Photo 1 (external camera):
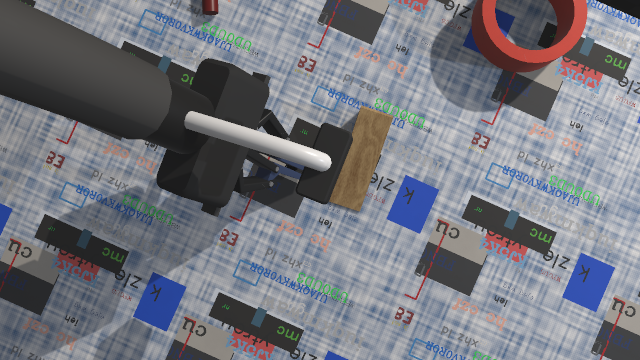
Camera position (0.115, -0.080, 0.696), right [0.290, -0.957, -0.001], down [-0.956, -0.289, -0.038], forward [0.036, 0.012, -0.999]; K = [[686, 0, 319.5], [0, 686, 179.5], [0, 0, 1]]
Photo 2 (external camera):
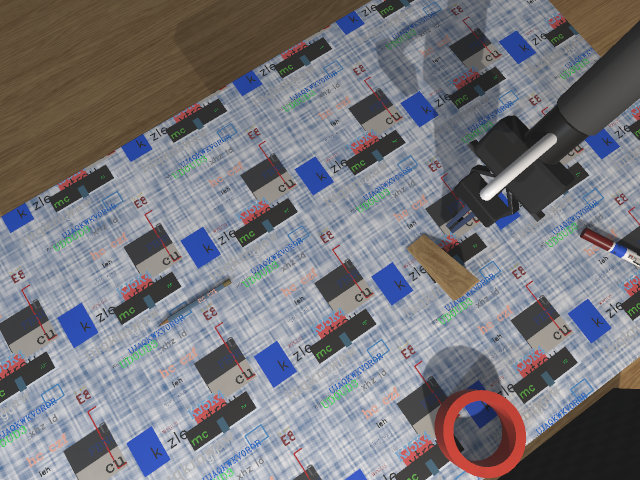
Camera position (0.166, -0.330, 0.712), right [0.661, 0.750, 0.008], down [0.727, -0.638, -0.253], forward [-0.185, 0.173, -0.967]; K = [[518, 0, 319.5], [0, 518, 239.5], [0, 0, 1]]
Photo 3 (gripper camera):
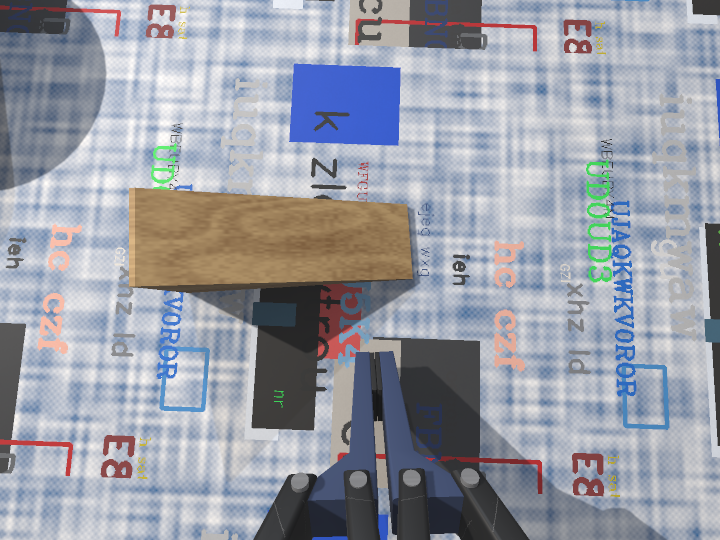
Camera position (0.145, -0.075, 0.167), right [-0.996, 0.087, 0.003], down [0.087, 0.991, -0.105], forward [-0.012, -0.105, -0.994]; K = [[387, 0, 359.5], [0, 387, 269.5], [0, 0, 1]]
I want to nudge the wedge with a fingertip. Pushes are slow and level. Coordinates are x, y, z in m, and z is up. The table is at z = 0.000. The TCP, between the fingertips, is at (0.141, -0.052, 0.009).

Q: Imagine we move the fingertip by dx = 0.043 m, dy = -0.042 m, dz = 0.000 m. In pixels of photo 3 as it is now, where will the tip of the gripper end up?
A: (260, 272)

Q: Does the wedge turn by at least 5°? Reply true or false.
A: false
